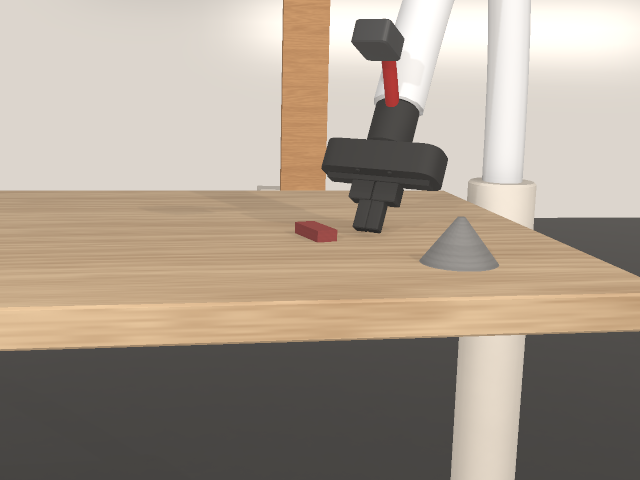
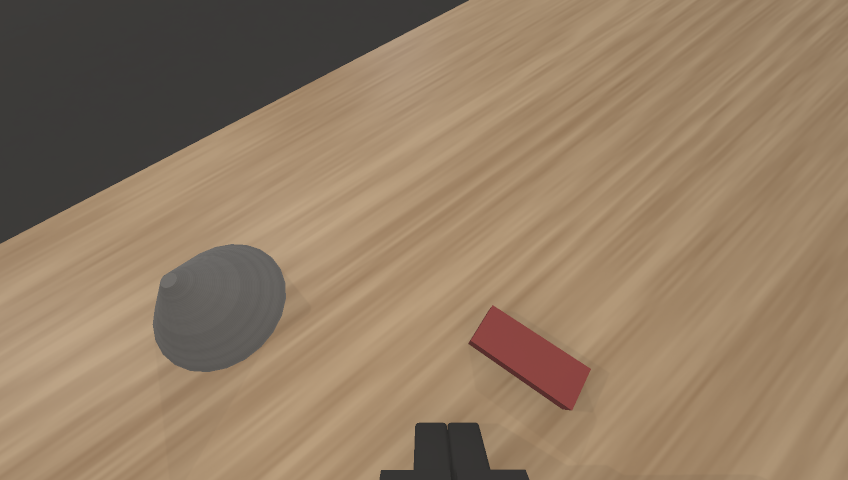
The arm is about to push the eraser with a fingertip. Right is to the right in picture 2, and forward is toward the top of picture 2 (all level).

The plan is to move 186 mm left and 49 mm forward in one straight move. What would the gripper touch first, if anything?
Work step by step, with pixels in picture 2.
Path of the gripper's tip: (446, 433) to (68, 320)
Height above the table: 6 mm to 6 mm
After 109 mm, a finger hits the cone at (200, 356).
Answer: The cone
